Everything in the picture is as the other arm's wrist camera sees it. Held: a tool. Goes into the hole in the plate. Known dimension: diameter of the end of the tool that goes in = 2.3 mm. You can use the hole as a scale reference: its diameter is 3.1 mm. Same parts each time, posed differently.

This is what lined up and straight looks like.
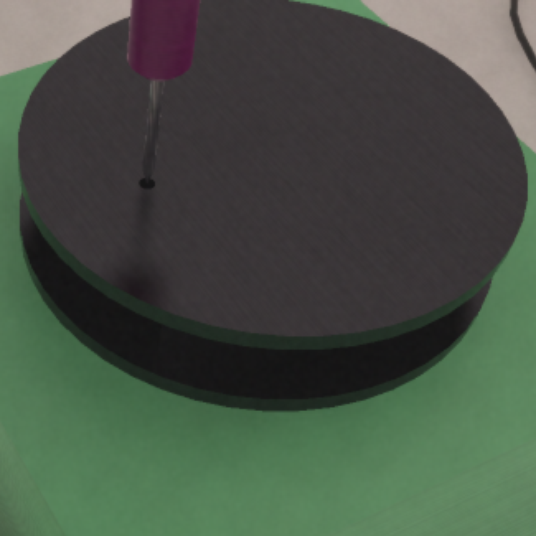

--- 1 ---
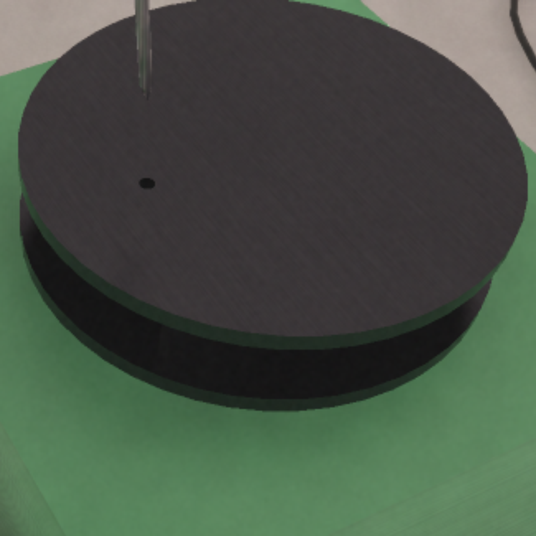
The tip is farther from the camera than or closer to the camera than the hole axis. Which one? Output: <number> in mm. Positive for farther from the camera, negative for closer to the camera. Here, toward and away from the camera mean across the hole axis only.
-0.5

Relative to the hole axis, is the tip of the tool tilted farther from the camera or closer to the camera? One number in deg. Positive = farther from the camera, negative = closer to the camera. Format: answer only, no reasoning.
+3.1

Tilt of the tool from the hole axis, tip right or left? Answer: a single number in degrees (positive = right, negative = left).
+6.6
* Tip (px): (147, 99)
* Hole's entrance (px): (147, 183)
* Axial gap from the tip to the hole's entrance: 19.7 mm

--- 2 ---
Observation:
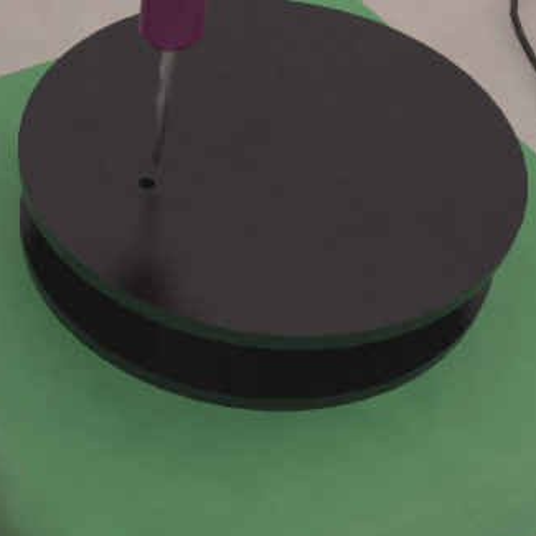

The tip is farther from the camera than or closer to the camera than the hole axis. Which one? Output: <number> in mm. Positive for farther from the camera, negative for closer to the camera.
+1.4

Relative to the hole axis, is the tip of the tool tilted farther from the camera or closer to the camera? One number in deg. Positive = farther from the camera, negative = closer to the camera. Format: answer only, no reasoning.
-5.9

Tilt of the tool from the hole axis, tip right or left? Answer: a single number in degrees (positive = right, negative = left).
-0.2
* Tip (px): (155, 167)
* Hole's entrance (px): (147, 183)
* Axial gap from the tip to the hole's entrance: 3.0 mm

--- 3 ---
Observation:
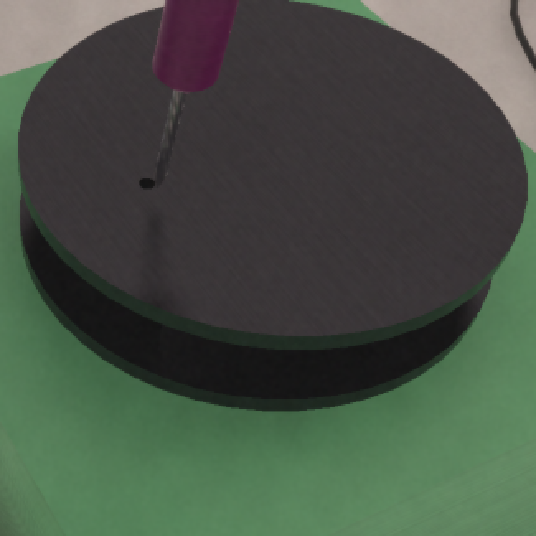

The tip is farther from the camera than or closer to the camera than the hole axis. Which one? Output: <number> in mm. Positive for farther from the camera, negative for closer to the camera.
-4.1

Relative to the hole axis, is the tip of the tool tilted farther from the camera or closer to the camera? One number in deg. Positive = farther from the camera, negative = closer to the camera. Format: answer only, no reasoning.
+3.1

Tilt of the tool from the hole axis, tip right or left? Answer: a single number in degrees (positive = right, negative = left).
-5.1
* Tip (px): (156, 187)
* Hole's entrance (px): (147, 183)
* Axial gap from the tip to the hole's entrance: 2.9 mm

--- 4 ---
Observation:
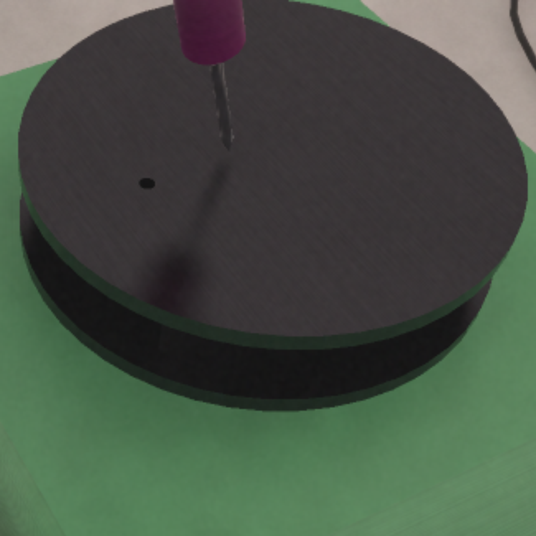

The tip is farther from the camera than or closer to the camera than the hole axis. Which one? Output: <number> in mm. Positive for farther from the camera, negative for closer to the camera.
+10.6

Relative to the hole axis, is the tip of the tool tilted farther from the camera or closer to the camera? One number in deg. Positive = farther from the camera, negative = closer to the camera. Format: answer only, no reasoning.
+9.1

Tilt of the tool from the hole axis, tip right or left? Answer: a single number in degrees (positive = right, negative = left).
+12.6
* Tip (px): (228, 150)
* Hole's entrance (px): (147, 183)
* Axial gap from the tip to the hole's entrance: 1.2 mm

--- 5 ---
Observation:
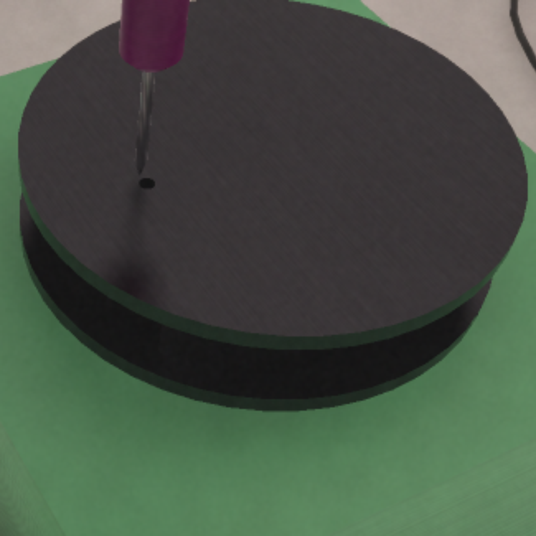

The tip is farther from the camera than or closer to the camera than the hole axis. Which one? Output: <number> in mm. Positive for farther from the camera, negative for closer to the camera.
+1.7

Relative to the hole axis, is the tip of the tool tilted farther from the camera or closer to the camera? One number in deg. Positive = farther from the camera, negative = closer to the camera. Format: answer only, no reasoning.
0.0

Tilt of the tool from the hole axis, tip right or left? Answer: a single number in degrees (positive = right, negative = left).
0.0
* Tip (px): (139, 174)
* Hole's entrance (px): (147, 183)
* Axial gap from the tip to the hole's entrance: 0.6 mm

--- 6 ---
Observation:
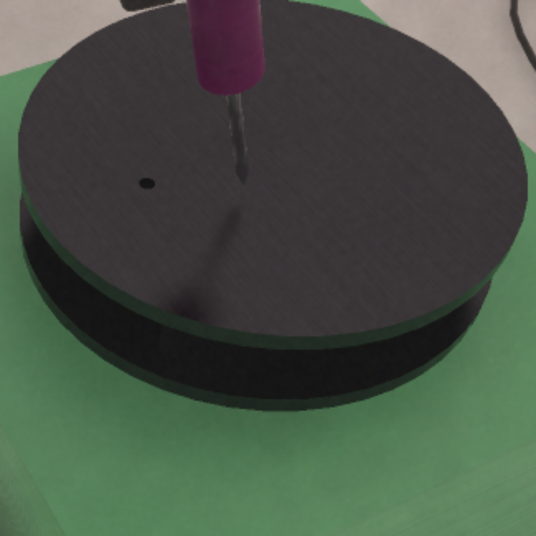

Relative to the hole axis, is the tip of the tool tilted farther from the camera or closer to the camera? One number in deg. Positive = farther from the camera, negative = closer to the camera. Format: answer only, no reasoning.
+7.7

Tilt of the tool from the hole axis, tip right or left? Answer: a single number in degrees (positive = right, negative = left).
+12.1
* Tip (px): (243, 183)
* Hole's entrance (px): (147, 183)
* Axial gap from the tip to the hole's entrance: 2.6 mm
